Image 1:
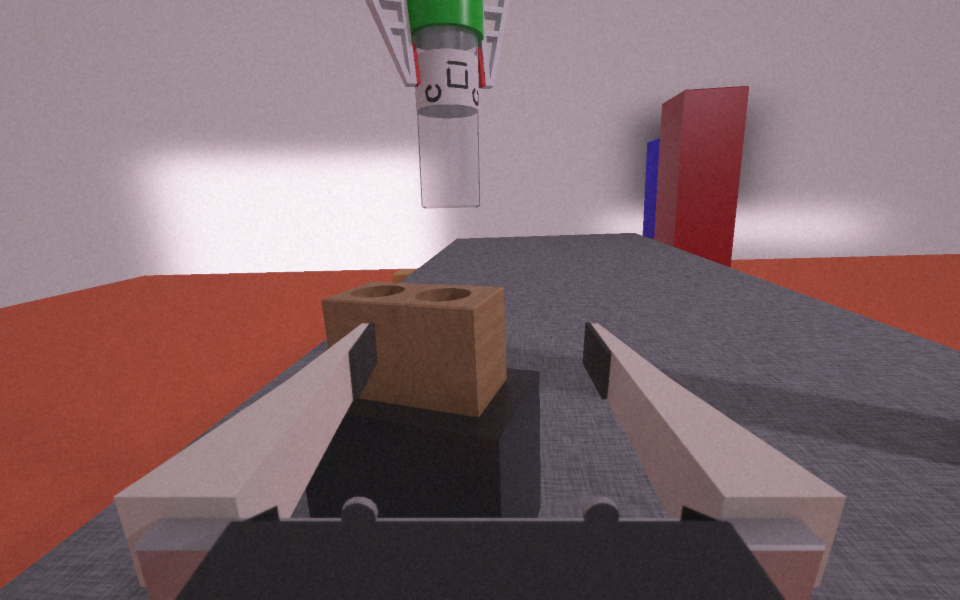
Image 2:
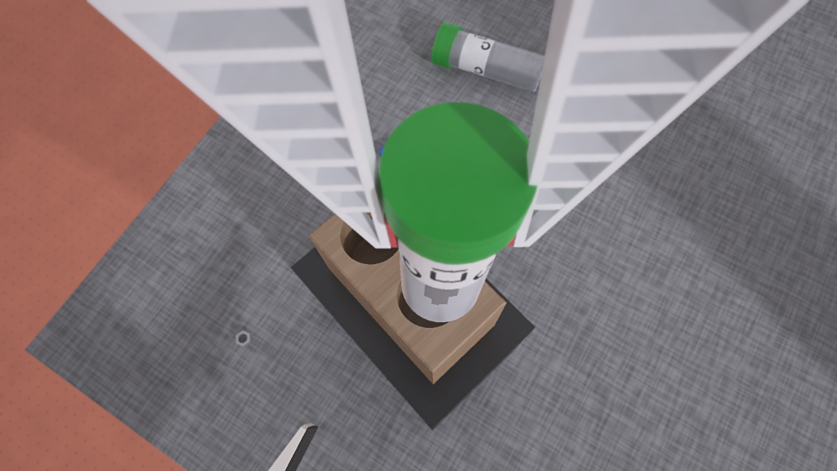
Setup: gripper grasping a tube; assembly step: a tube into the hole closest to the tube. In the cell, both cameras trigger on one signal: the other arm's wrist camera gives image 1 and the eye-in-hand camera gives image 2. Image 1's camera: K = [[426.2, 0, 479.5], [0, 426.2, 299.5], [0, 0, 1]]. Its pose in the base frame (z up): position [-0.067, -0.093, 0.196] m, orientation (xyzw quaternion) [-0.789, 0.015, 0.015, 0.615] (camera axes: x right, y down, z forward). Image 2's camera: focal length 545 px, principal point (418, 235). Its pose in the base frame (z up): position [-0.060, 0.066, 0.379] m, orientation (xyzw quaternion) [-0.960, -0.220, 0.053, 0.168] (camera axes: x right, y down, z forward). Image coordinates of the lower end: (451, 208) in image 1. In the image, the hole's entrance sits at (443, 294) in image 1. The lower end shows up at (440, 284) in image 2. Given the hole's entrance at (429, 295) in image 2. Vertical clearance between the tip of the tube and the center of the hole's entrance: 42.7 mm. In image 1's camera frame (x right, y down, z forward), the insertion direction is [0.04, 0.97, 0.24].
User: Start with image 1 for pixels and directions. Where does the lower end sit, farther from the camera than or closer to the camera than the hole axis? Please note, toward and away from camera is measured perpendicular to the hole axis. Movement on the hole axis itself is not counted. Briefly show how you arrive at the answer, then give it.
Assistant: Image 1: lower end at (451, 208), hole at (443, 294)
Image 2: lower end at (440, 284), hole at (429, 295)
Let g be the gap along the axis, d the offset away from image 1's camera, and s the offset to the right in image 1
s ≈ 6.4 mm
In image 1 it looks 40.5 mm out along the axis: 0.97 g + 0.23 d = 40.5
In image 2 it looks 3.8 mm out along the axis: 0.24 g + 0.89 d - 0.38 s = 3.8
Solving: g = 42.8 mm, d = -4.5 mm
So: closer
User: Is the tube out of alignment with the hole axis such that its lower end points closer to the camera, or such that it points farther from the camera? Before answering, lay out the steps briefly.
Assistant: If it were straight, the tube would be seen about 88° from end-on
It's seen about 90° from end-on
Its back end leans 90 - 88 = 2° farther from the camera, so its lower end points closer to the camera
So: closer
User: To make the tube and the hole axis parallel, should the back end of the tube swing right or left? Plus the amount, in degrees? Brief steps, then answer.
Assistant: Lower end at (451, 208)
50 mm back along its center line: (447, 94)
If it were straight, that would be at (444, 93)
The difference has a component of 2.7 px right
At about 2.24 px/mm, that's 2.7 / 2.24 = 1.2 mm
Its back end leans asin(1.2 / 50) = 1° that way, so its lower end points left
So: 1° left
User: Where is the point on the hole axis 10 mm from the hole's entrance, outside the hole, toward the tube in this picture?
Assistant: (442, 274)
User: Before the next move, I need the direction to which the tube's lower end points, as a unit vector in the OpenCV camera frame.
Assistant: [0.02, 0.98, 0.21]
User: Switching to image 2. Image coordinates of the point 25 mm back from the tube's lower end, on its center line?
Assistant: (444, 261)
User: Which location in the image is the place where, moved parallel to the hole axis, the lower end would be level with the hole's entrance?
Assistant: (439, 310)
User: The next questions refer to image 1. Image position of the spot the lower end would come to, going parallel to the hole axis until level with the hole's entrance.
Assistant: (456, 295)
